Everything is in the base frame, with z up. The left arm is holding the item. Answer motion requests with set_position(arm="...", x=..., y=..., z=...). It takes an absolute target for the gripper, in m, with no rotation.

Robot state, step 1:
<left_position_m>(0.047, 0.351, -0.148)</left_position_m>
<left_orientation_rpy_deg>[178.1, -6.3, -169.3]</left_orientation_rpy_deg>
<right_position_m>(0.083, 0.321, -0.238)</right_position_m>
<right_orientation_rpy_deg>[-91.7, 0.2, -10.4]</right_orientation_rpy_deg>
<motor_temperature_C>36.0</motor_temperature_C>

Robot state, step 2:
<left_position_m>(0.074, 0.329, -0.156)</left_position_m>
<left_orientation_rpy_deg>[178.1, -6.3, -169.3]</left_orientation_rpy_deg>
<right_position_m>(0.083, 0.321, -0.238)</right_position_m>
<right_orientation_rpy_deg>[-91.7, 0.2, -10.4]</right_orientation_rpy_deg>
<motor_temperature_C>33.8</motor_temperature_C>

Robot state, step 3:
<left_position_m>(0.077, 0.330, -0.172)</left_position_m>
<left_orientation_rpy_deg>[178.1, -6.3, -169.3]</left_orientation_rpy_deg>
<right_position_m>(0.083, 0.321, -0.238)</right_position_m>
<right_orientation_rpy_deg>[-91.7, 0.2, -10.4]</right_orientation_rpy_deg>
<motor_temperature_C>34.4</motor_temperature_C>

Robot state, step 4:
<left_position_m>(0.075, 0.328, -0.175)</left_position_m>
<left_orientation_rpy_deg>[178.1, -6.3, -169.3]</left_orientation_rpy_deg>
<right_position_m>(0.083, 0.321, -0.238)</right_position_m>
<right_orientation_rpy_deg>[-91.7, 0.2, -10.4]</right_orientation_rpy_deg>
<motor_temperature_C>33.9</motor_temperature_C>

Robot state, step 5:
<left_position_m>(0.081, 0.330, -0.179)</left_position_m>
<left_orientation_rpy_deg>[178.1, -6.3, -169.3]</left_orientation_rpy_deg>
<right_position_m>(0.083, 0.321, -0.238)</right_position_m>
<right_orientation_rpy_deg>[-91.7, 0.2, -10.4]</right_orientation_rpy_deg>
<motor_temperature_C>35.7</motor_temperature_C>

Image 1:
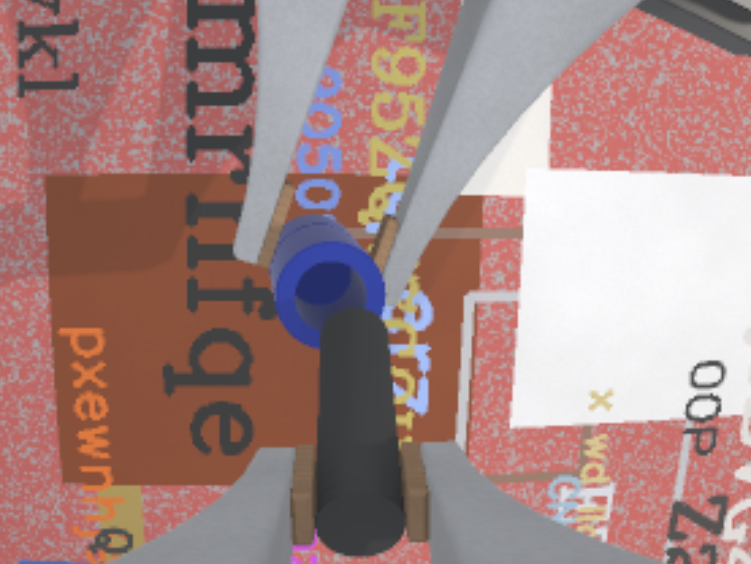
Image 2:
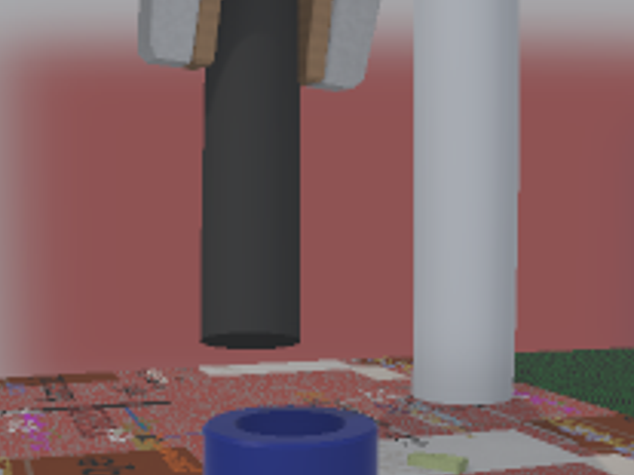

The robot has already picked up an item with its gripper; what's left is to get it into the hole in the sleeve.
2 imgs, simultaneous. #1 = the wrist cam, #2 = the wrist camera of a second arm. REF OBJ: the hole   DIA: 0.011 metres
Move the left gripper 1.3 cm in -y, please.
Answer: set_position(arm="left", x=0.081, y=0.317, z=-0.179)
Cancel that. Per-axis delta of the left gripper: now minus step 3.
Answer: (0.004, 0.000, -0.007)
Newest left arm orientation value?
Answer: [178.1, -6.3, -169.3]
